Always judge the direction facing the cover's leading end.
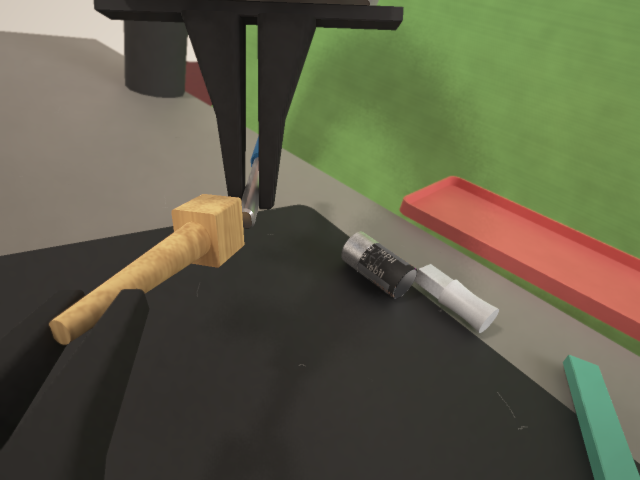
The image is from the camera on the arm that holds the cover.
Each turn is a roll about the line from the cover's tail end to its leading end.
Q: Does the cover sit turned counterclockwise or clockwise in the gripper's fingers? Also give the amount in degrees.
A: Counterclockwise, 2°
